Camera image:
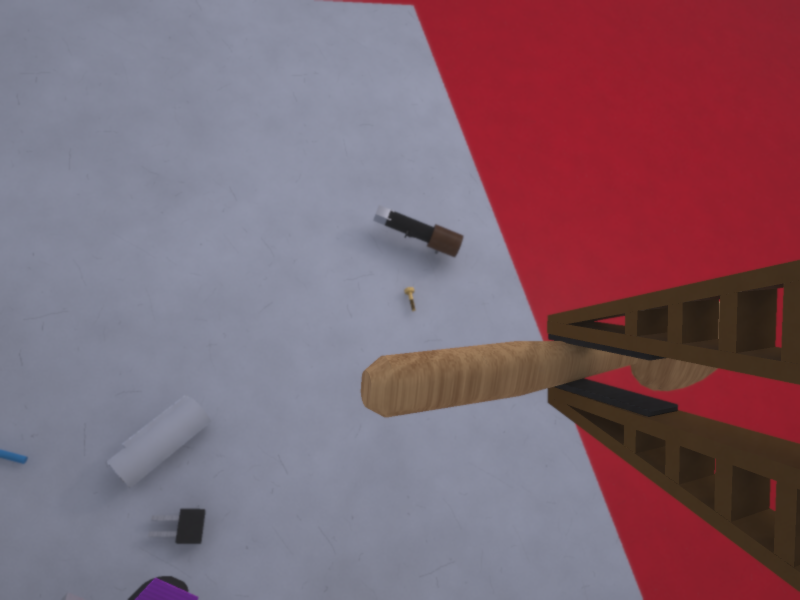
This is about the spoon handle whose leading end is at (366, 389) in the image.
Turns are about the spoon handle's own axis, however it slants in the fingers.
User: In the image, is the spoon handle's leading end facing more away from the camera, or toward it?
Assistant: Toward
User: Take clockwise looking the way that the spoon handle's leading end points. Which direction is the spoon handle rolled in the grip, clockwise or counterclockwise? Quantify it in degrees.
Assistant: Counterclockwise, 15°
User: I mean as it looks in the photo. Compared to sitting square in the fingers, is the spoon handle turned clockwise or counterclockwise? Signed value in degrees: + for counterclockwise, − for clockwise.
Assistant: -15
